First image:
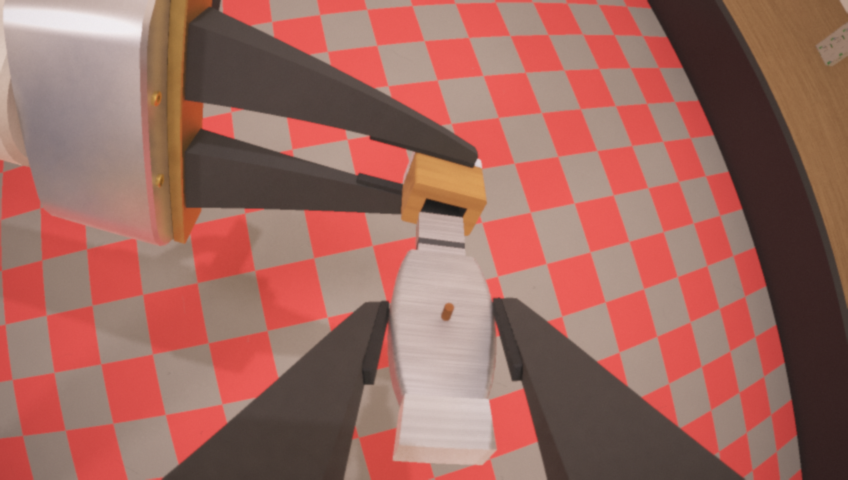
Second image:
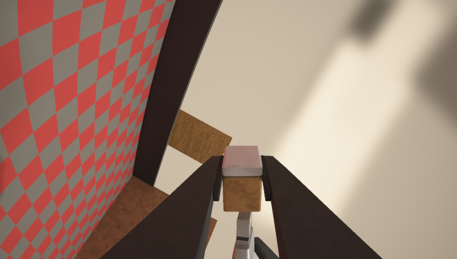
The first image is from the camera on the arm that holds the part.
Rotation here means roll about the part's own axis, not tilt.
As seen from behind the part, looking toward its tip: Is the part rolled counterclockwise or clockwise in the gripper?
clockwise
